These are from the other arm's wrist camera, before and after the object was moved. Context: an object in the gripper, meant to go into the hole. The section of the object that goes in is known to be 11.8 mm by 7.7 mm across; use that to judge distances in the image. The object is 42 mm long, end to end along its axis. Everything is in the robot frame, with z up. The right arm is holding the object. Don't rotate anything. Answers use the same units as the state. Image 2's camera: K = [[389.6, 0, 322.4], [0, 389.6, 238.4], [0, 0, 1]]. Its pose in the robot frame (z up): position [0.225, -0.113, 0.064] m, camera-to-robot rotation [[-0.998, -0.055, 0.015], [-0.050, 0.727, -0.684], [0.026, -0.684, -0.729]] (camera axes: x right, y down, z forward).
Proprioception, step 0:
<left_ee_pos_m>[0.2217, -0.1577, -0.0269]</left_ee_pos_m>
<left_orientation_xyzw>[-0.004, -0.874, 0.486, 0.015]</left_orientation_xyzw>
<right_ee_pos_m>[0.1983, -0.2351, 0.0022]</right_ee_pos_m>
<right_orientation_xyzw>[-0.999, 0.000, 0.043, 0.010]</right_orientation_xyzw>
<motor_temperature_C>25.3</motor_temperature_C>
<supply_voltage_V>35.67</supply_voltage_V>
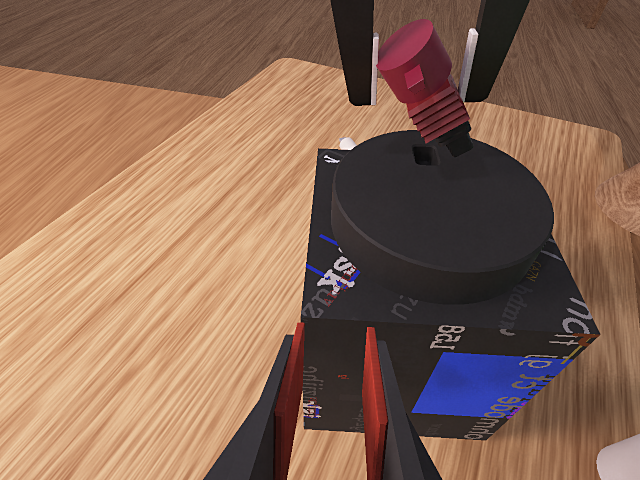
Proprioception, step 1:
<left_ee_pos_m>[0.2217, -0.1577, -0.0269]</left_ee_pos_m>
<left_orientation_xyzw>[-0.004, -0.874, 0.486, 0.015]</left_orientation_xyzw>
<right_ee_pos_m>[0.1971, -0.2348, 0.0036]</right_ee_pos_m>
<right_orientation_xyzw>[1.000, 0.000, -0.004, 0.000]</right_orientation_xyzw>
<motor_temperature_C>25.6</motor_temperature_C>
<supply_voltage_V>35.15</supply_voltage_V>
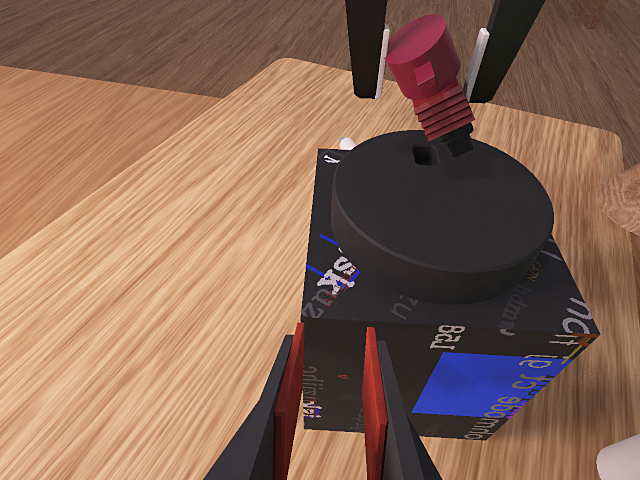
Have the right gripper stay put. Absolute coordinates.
[0.1971, -0.2348, 0.0036]
